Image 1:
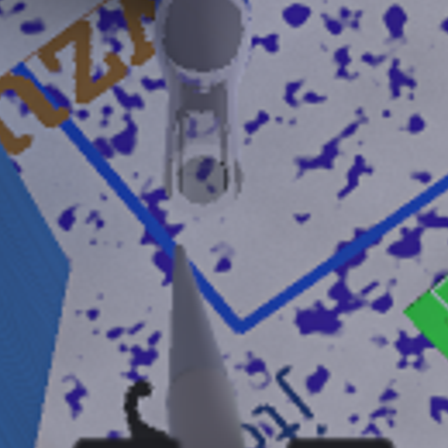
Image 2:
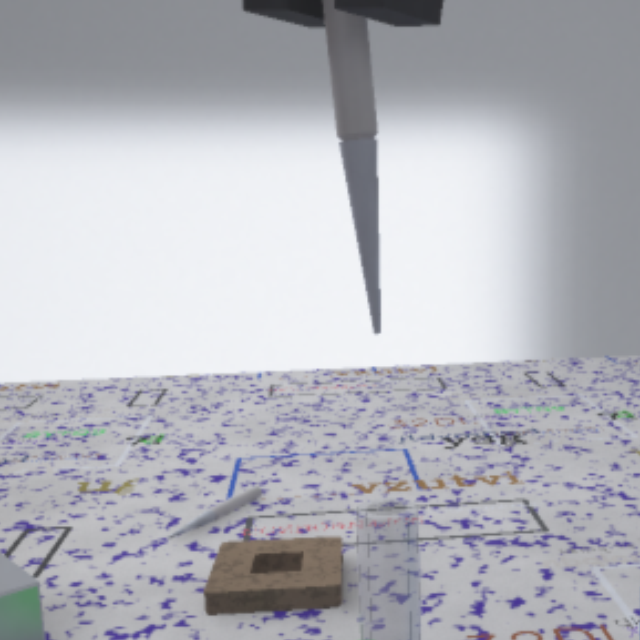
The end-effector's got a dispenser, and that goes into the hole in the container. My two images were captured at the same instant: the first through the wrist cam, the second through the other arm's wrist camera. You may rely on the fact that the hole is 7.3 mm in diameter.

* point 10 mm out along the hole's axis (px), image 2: (385,453)
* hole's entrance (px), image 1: (202,180)
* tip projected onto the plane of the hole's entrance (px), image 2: (383,520)

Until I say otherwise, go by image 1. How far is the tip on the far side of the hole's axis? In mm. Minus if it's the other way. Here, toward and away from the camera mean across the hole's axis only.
-5.4
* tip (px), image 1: (179,249)
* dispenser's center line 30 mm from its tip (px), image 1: (199,392)

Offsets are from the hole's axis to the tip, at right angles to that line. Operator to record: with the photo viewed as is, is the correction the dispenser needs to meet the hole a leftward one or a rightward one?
Rightward
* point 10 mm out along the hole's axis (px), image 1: (202,211)

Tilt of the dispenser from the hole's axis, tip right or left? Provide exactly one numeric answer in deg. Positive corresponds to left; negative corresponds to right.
5

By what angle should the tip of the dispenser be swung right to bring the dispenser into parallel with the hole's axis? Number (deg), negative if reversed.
5
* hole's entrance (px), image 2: (387,508)
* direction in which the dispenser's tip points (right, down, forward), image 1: [-0.15, -0.23, 0.96]
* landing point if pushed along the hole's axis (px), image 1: (183,143)
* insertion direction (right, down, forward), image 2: [0.01, 0.98, 0.21]
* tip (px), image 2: (377,333)
